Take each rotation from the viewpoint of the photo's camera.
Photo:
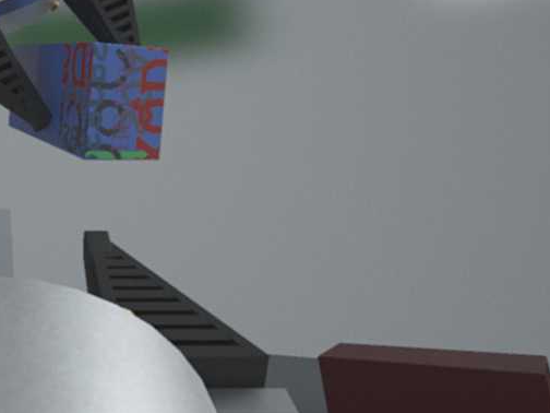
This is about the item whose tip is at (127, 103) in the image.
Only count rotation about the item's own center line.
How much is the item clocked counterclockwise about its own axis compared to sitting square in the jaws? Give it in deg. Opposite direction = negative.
-26
